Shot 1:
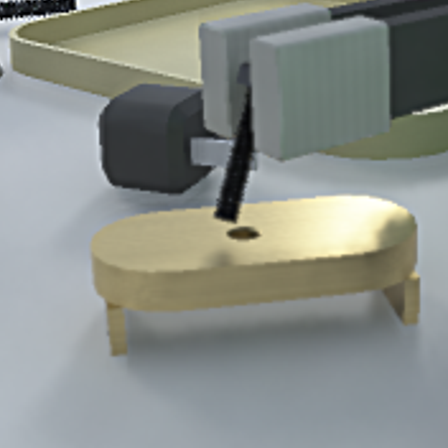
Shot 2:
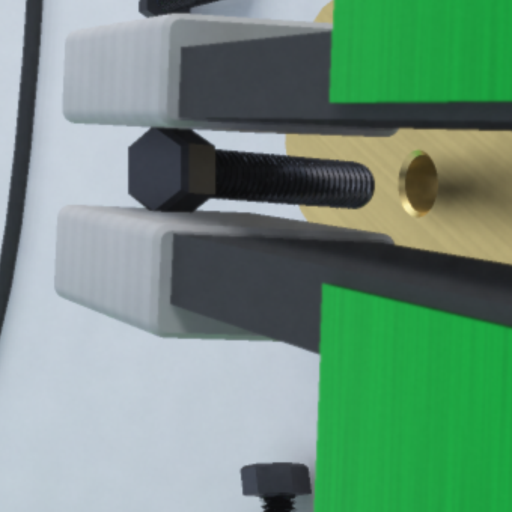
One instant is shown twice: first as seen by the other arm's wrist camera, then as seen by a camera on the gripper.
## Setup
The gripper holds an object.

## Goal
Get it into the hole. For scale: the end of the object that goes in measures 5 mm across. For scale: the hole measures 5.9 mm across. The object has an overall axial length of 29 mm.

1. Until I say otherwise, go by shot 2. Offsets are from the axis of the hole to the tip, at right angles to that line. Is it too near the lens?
No

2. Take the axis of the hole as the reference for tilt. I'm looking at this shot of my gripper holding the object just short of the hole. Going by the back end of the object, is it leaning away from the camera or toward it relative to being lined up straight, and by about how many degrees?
Toward the camera, 21°

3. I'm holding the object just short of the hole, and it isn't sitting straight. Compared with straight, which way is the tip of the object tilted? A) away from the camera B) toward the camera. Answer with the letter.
A
